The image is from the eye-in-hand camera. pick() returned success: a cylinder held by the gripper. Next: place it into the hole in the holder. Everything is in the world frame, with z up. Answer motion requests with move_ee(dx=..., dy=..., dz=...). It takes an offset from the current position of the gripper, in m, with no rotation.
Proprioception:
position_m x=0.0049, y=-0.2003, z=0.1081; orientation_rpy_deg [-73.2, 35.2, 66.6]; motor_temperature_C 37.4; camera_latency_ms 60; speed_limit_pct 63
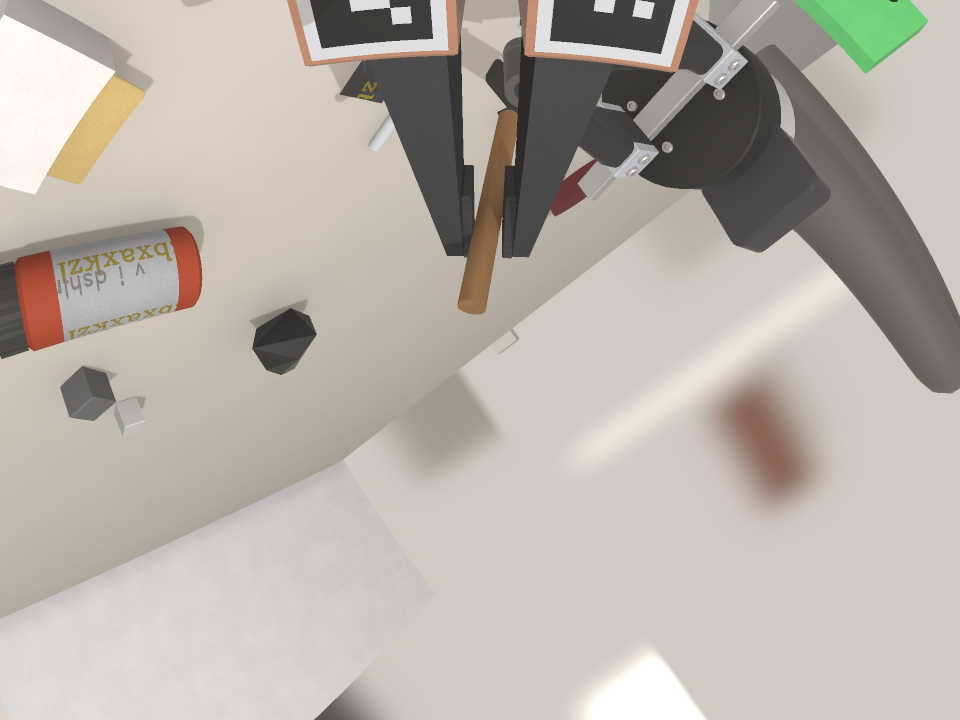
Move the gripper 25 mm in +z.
move_ee(dx=0.0000, dy=0.0000, dz=0.0250)
